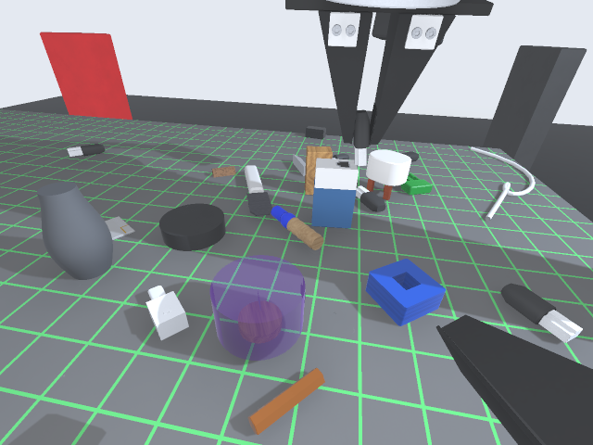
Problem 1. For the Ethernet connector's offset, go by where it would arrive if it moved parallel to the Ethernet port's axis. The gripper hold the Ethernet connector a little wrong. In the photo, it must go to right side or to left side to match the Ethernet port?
Left side

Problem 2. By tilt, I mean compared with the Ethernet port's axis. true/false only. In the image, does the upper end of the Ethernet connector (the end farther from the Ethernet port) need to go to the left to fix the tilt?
false

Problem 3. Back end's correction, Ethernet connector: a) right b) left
a
